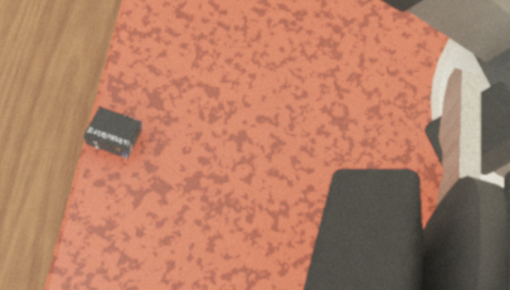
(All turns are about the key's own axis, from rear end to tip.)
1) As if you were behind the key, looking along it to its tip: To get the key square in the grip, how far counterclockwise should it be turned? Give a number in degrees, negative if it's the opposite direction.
25.0
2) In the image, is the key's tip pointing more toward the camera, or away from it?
Away
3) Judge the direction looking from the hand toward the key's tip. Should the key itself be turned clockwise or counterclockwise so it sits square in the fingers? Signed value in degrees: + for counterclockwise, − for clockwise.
25.0
